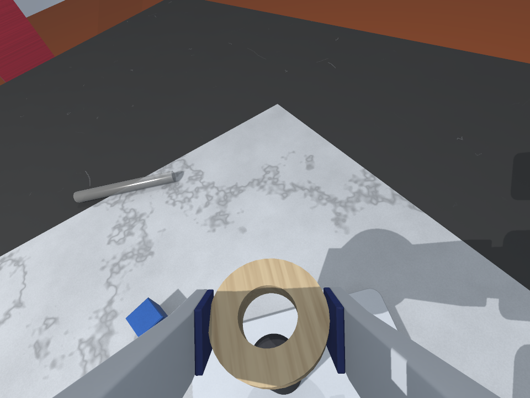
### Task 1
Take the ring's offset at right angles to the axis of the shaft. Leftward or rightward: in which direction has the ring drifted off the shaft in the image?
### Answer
Rightward

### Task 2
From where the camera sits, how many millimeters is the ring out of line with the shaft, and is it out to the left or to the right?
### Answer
1.3 mm, to the right

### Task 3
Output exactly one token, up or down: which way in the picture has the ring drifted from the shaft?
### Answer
up
